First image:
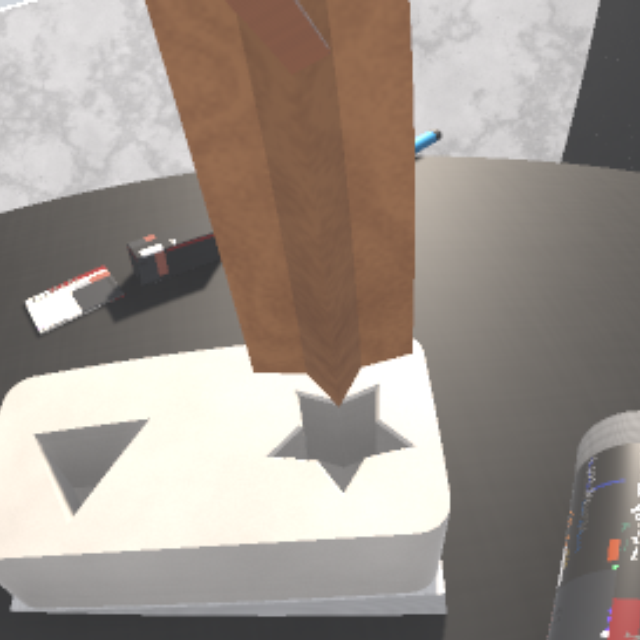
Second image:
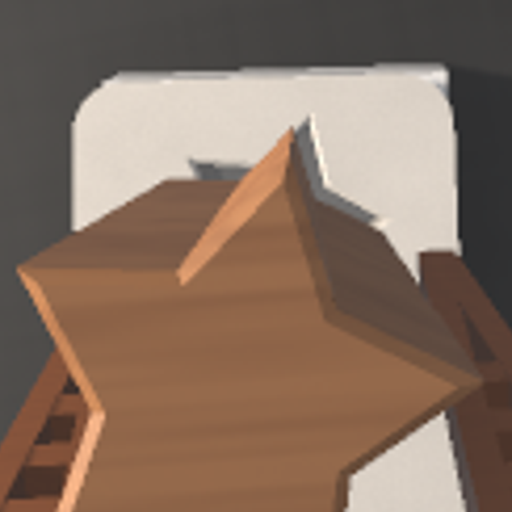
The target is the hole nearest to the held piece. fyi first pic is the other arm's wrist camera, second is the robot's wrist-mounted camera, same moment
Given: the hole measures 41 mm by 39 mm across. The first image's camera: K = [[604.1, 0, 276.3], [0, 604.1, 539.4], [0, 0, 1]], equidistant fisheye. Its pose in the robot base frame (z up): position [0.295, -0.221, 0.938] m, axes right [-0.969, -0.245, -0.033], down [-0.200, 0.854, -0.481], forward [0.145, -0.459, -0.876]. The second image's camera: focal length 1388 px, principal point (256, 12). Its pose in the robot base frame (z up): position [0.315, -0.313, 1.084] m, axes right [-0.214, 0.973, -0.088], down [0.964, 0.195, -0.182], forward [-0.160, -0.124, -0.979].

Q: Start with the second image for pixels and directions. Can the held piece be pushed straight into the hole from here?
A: No. Tilt the held piece's tail end 3.3° left, pivoting on its leading end. Roll it 3.0° clockwise, as seen from its tail end. Then push it straight in.
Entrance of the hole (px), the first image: (339, 432)
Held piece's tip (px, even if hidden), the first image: (330, 347)
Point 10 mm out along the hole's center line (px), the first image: (337, 410)
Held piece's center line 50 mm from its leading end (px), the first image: (308, 180)
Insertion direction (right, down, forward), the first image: [0.15, 0.48, 0.87]
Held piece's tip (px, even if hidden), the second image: (266, 239)
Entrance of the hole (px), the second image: (279, 222)
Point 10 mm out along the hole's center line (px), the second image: (276, 227)
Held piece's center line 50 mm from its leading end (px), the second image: (258, 272)
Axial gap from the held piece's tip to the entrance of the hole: 35 mm
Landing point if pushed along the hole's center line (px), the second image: (279, 223)
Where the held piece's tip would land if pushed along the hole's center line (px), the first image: (339, 432)

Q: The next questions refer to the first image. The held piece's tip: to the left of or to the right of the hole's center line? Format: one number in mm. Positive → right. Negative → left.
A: 0
